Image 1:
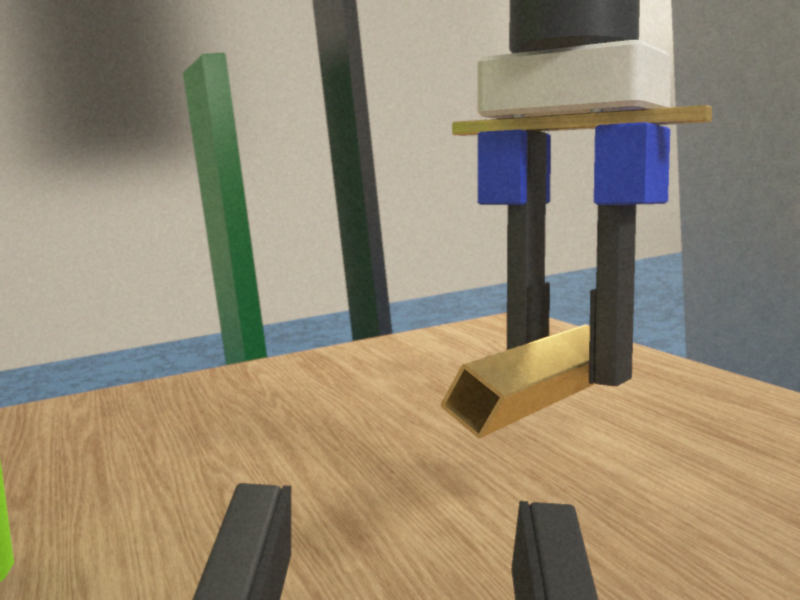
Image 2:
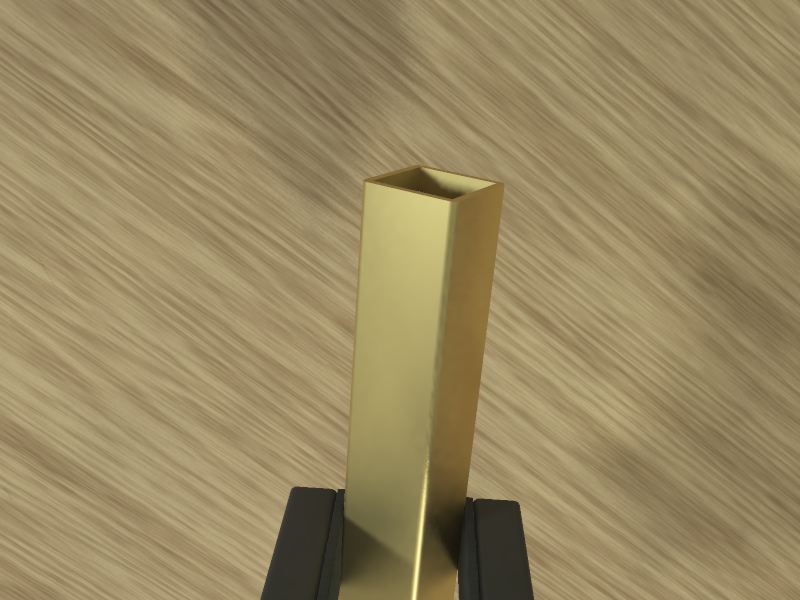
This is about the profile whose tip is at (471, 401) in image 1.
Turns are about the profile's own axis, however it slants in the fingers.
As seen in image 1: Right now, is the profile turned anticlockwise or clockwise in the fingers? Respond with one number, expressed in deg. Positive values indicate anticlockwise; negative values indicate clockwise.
-30
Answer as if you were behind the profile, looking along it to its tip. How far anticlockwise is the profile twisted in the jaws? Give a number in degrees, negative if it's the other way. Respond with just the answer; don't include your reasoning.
30
